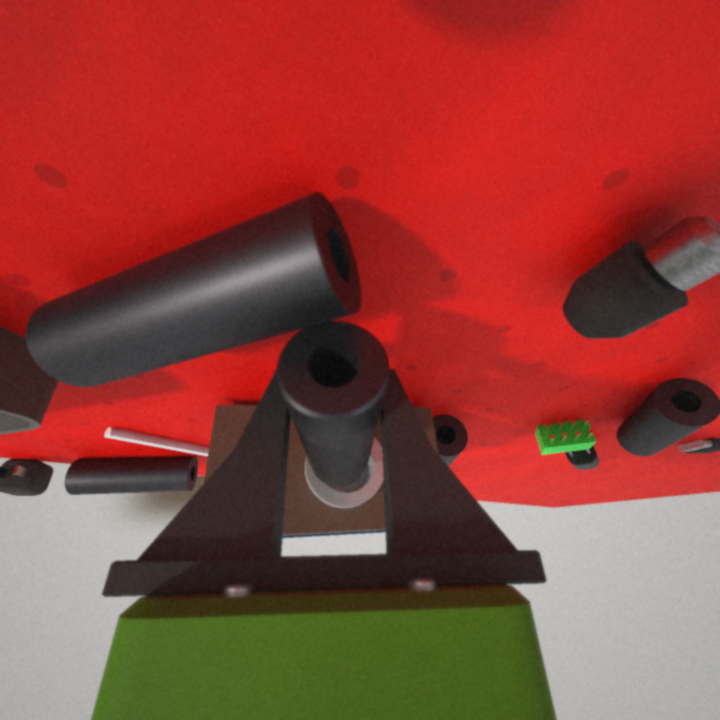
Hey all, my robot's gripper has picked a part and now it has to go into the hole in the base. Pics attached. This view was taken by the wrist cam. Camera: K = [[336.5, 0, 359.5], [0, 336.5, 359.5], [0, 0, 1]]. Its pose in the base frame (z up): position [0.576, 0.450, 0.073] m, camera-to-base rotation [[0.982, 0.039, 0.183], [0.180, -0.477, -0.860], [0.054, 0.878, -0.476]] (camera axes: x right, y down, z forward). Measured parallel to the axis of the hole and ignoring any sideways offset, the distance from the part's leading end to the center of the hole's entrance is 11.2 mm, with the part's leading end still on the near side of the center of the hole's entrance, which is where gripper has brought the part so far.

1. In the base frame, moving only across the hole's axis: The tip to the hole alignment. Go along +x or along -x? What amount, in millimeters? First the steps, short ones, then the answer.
Move right ≈ 4.8 mm, along [1.00, 0.00, 0.05]
Move down in the image ≈ 0.6 mm, along [-0.05, 0.00, 1.00]
x: 4.8 × 1.0 + 0.6 × -0.05 = 4.8 mm
Answer: 4.8 mm +x
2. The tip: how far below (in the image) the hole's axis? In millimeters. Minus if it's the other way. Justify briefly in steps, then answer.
Tip at x=339, y=455, hole at x=346, y=462
Gap along the axis ≈ 11.2 mm
Pushed straight in, it lands at x=336, y=461
Its miss has a component of 1.2 px up in the image
Scale that way ≈ 2.12 px/mm
Offset = 1.2 / 2.12 = 0.6 mm
Answer: -0.6
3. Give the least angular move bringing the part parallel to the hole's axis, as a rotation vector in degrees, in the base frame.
[2, 0, -8]
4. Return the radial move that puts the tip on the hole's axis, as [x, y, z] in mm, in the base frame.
[4.8, 0.0, 0.8]
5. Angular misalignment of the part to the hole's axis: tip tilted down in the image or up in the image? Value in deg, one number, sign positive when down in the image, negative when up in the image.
1
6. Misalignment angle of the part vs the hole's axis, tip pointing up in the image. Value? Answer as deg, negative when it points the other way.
-1
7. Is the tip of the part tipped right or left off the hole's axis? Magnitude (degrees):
8° right
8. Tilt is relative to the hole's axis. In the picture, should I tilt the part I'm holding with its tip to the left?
Yes
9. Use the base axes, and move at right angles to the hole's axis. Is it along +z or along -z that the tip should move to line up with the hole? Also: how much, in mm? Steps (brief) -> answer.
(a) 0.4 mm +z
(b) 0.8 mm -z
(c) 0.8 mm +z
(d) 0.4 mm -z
Move right ≈ 4.8 mm, along [1.00, 0.00, 0.05]
Move down in the image ≈ 0.6 mm, along [-0.05, 0.00, 1.00]
z: 4.8 × 0.05 + 0.6 × 1.0 = 0.8 mm
Answer: c
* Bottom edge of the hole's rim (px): x=345, y=492
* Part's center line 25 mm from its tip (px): x=338, y=439
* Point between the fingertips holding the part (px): x=336, y=372
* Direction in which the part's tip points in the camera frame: [-0.04, 0.50, 0.86]
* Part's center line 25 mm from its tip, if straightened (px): x=347, y=440
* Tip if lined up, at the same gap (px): x=349, y=457
